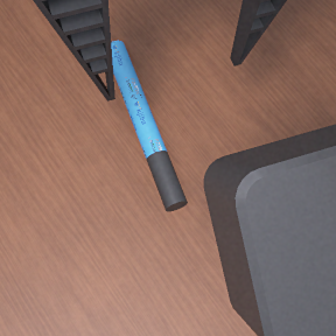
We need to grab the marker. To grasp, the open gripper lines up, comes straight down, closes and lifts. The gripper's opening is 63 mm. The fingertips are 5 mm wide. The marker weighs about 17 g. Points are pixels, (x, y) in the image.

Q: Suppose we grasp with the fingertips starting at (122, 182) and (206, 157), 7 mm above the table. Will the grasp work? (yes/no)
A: yes
